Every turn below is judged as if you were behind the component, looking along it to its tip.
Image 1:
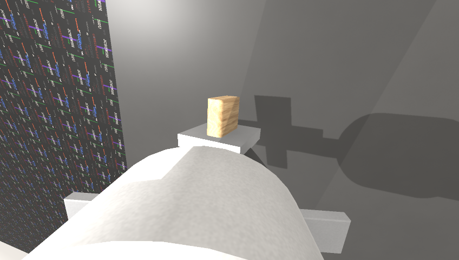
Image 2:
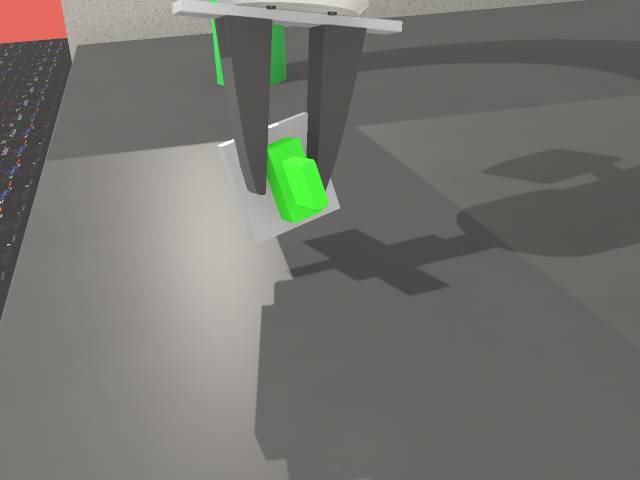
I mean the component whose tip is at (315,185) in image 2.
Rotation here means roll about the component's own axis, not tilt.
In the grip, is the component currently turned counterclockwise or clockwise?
clockwise

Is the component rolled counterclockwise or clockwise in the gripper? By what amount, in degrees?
21.8 deg clockwise

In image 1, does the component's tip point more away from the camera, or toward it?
away
